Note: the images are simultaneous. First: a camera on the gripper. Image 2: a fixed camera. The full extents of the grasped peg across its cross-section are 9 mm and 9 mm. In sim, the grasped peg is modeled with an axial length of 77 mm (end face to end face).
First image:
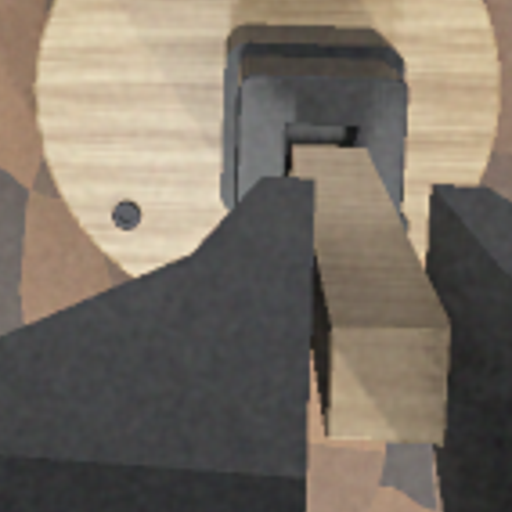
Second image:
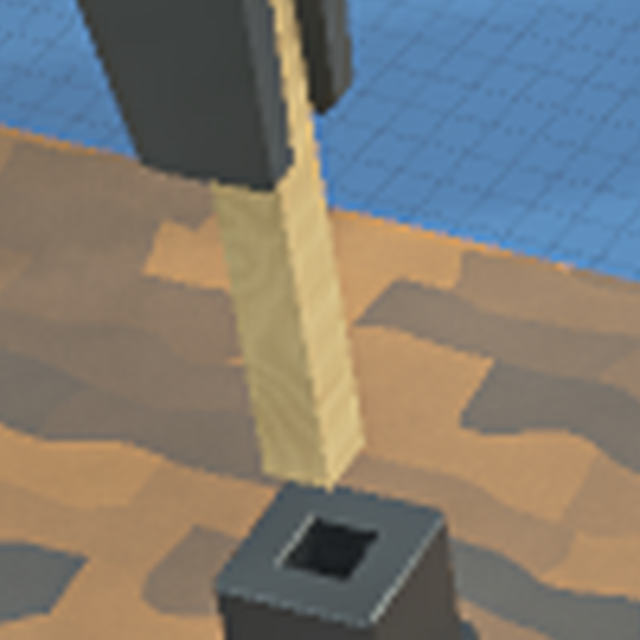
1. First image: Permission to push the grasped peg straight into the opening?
Yes. It's lined up and straight, so guide it straight in.
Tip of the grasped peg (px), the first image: (327, 181)
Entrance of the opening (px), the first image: (320, 160)
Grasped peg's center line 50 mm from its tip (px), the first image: (359, 288)
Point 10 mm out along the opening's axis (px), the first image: (324, 174)
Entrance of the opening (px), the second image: (329, 546)
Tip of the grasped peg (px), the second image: (314, 459)
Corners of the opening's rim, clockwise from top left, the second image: (313, 515), (379, 531), (345, 579), (279, 562)
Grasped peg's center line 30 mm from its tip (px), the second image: (281, 266)
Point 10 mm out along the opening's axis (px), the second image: (319, 486)
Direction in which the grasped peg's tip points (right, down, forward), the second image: [0.07, 0.75, 0.66]
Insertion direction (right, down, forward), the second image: [0.07, 0.75, 0.66]
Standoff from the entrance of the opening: 14 mm
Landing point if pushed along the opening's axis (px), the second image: (329, 546)
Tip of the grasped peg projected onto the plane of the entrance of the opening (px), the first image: (320, 160)
